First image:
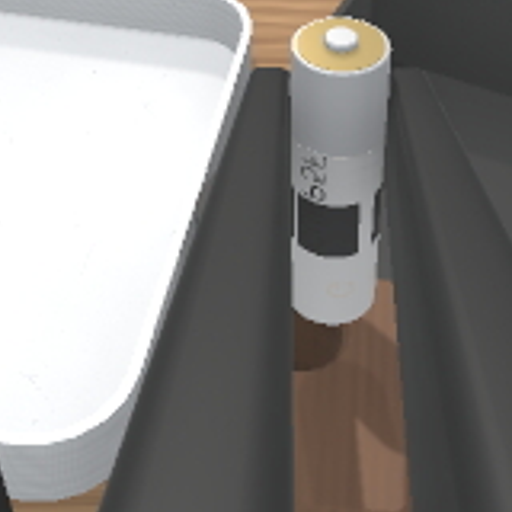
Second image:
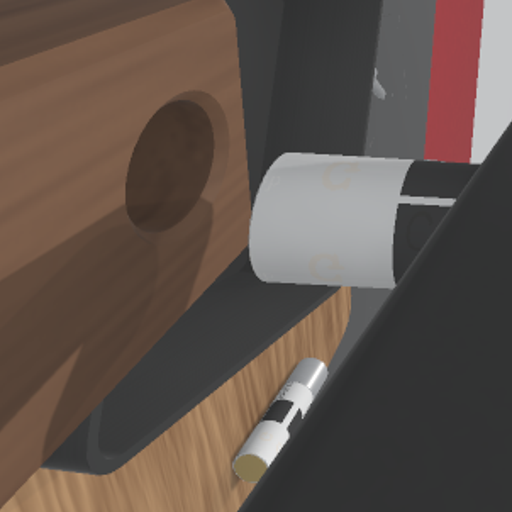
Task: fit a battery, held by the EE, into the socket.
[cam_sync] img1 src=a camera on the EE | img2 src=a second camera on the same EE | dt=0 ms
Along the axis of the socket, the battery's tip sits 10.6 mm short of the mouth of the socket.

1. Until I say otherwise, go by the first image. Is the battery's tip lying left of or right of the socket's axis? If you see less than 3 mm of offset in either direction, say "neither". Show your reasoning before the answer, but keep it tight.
Tip at x=331, y=292, socket at x=299, y=329
Gap along the axis ≈ 10.6 mm
Pushed straight in, it lands at x=328, y=332
Its miss has a component of 29.0 px right
Scale that way ≈ 5.89 px/mm
Offset = 29.0 / 5.89 = 4.9 mm
=> Right
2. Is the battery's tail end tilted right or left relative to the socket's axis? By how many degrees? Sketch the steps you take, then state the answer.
Tip at x=331, y=292
50 mm back along its center line: x=341, y=43
If it were straight, that would be at x=346, y=57
The difference has a component of 6.4 px left
At about 7.11 px/mm, that's 6.4 / 7.11 = 0.9 mm
Its tail end leans asin(0.9 / 50) = 1° that way, so its tip points right
=> Left, 1°
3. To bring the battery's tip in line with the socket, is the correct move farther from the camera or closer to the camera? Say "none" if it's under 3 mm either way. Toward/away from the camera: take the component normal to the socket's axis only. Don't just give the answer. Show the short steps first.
The first image: tip at x=331, y=292, socket at x=299, y=329
The second image: tip at x=277, y=215, socket at x=183, y=166
Let g be the gap along the axis, d the offset away from the first image's camera, and s the offset to the right in the first image
s ≈ 4.9 mm
In the first image it looks 6.2 mm out along the axis: 0.61 g + 0.79 d - 0.02 s = 6.2
In the second image it looks 10.3 mm out along the axis: 0.84 g + 0.45 d + 0.29 s = 10.3
Solving: g = 10.7 mm, d = -0.3 mm
=> none
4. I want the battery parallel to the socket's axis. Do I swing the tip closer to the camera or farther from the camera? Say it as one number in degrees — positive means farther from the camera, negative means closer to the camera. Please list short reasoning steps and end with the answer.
If it were straight, the battery would be seen about 39° from end-on
It's seen about 43° from end-on
Its tail end leans 43 - 39 = 4° farther from the camera, so its tip points closer to the camera
=> 4
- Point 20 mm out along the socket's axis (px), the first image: x=303, y=250
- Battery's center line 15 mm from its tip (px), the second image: x=408, y=222
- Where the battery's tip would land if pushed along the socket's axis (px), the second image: x=187, y=204
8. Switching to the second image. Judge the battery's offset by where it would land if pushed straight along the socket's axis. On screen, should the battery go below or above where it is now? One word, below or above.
above
